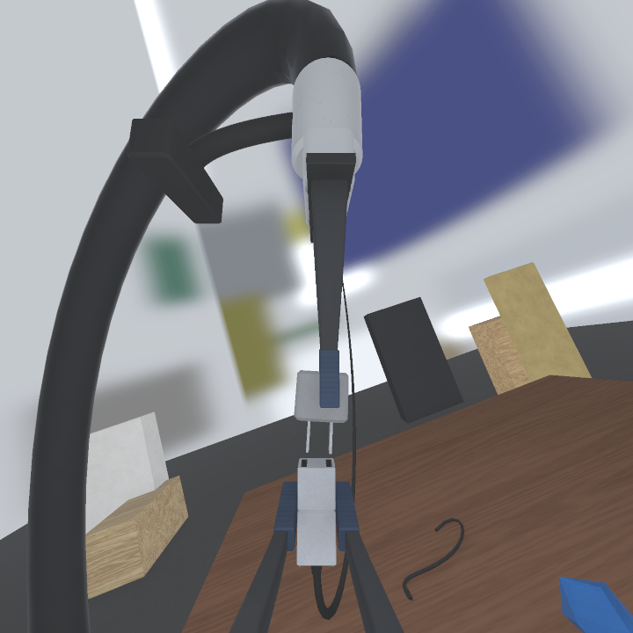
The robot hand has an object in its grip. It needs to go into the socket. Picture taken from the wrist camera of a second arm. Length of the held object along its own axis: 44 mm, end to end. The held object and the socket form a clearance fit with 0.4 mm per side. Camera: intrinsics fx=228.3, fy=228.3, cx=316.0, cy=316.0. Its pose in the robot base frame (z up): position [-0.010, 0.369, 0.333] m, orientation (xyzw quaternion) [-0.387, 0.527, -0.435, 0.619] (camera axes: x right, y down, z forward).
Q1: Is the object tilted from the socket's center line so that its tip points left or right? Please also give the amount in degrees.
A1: Left, 3.3 degrees
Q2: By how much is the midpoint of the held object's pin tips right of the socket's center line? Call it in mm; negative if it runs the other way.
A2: +1
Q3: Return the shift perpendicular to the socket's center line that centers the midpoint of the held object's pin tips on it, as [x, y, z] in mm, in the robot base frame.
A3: [-9.3, 0.6, 0.2]
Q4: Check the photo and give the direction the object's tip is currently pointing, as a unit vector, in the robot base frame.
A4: [-0.12, 0.36, -0.92]
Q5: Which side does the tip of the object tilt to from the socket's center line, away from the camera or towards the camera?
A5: Towards
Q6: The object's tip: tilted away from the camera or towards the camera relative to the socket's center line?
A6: Towards
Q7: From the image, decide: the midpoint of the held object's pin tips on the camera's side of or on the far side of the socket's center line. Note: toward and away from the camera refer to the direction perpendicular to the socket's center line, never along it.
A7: Far side
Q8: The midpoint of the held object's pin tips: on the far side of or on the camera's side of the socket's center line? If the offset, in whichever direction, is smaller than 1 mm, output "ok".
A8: Far side
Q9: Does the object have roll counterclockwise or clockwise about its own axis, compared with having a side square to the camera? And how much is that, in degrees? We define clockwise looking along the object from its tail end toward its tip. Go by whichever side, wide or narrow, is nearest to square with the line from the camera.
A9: Counterclockwise, 1.7 degrees
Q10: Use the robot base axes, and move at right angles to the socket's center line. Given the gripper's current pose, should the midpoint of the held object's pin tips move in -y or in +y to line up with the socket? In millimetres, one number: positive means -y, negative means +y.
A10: -1
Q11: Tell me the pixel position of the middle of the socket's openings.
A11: (316, 462)
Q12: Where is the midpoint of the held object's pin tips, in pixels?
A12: (318, 451)
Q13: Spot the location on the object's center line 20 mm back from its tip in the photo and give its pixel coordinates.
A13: (320, 413)
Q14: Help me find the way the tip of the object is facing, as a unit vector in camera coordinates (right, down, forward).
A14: [-0.06, 0.97, -0.24]
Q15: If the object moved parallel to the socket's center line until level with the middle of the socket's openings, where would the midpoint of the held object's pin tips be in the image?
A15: (318, 454)
